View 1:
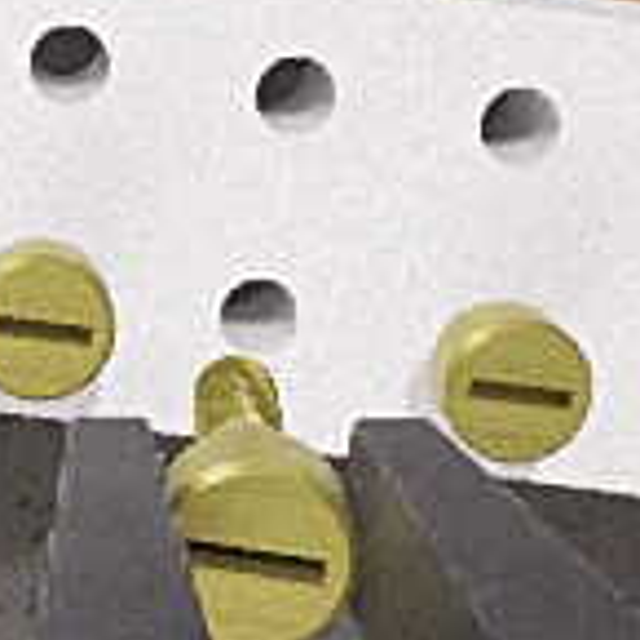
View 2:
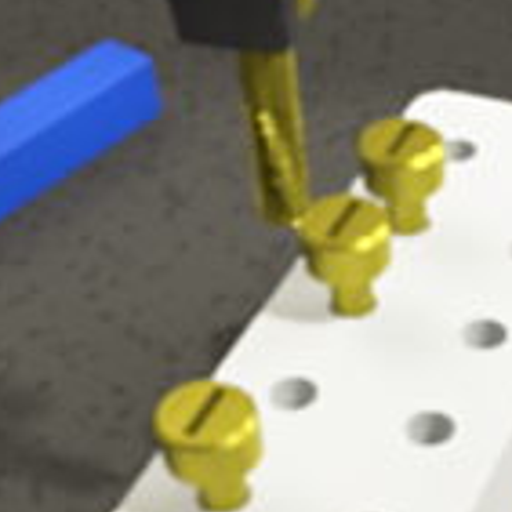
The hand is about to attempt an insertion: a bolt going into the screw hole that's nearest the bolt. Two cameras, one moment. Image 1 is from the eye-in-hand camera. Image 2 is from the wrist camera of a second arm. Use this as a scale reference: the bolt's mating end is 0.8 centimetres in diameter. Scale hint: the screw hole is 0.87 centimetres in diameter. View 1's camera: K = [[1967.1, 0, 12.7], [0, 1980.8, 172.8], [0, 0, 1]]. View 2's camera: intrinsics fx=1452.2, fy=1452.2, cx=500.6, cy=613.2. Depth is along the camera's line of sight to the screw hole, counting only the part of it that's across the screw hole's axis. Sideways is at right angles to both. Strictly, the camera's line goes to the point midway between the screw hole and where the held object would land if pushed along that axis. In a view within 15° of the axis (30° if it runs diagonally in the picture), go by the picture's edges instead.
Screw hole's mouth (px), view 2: (293, 393)
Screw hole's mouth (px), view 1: (258, 316)
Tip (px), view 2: (285, 214)
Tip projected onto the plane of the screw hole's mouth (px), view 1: (201, 307)
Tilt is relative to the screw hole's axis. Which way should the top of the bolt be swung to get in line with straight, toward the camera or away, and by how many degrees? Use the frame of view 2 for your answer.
Toward the camera, 5°
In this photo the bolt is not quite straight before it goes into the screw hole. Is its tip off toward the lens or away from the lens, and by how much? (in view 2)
Toward the lens, 5°
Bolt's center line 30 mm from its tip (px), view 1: (249, 514)
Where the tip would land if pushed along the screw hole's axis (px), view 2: (310, 369)
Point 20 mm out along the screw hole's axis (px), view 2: (276, 296)
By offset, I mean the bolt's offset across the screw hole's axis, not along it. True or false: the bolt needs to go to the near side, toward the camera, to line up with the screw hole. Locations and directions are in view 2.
True
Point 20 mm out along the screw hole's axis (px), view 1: (285, 369)
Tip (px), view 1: (235, 393)
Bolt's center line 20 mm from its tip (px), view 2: (268, 87)
